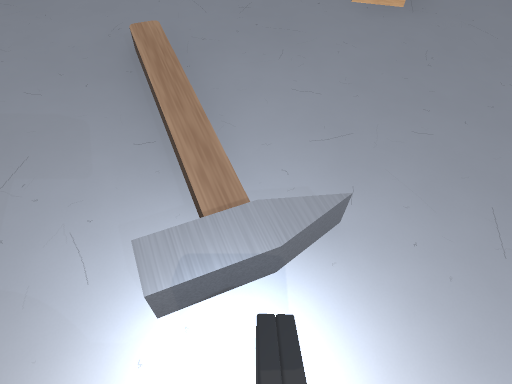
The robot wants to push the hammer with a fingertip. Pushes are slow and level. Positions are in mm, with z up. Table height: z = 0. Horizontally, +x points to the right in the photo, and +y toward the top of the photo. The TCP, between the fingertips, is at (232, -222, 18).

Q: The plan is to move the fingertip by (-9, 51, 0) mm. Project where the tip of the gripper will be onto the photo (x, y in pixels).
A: (250, 207)

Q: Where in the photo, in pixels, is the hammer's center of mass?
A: (225, 226)

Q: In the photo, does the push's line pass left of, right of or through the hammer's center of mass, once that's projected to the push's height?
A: Right of it

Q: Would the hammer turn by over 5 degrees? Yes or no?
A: Yes

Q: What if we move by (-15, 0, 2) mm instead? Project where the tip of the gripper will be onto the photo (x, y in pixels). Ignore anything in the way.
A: (230, 327)
